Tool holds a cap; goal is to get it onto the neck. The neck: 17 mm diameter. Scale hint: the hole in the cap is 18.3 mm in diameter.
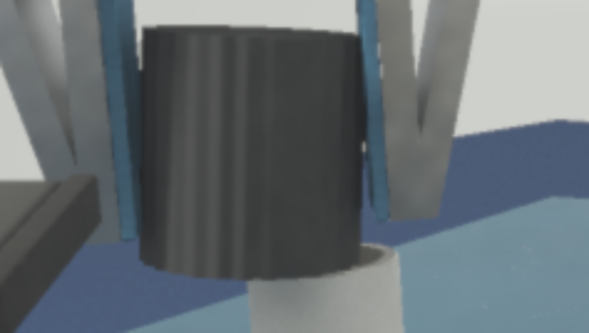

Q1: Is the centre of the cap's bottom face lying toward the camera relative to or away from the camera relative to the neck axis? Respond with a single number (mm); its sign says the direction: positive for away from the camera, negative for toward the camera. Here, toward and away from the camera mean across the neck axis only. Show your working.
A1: Lower end at x=251, y=256, neck at x=322, y=258
Gap along the axis ≈ 1.3 mm
Pushed straight on, it lands at x=252, y=268
Its miss has a component of 4.2 px toward the camera
Scale that way ≈ 1.87 px/mm
Offset = 4.2 / 1.87 = 2.2 mm
Answer: -2.2

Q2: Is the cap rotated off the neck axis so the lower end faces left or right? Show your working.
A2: Lower end at x=251, y=256
20 mm back along its center line: x=255, y=75
If it were straight, that would be at x=236, y=75
The difference has a component of 18.3 px right
At about 9.49 px/mm, that's 18.3 / 9.49 = 1.9 mm
Its tail end leans asin(1.9 / 20) = 5° that way, so its lower end points left
Answer: left

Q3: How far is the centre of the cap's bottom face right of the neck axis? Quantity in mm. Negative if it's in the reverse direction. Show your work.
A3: Lower end at x=251, y=256, neck at x=322, y=258
Gap along the axis ≈ 1.3 mm
Pushed straight on, it lands at x=252, y=268
Its miss has a component of 70.9 px left
Scale that way ≈ 9.16 px/mm
Offset = 70.9 / 9.16 = 7.7 mm
Answer: -7.7

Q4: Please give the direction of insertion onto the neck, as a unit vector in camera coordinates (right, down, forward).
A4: [0.05, 0.99, 0.15]

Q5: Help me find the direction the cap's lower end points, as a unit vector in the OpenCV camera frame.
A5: [-0.05, 0.99, 0.13]

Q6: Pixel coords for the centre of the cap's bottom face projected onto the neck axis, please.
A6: x=321, y=246

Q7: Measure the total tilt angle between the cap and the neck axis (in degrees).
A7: 6 degrees
